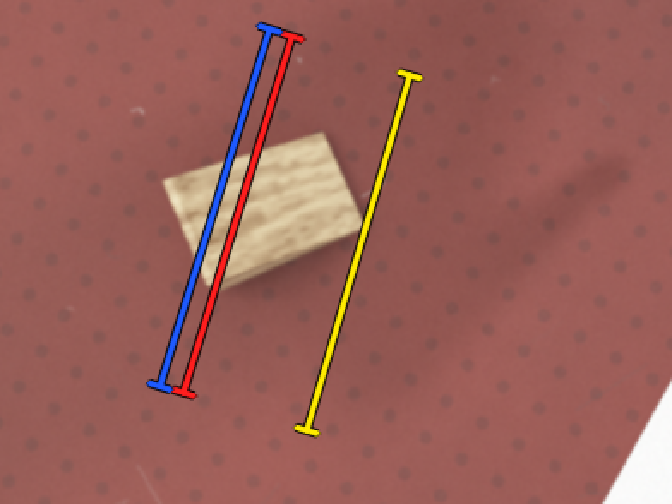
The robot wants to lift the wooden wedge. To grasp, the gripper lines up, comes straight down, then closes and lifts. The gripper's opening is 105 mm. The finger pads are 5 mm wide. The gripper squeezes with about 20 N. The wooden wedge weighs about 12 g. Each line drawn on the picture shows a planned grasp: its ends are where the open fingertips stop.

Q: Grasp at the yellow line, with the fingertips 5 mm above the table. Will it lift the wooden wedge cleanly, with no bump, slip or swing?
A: No
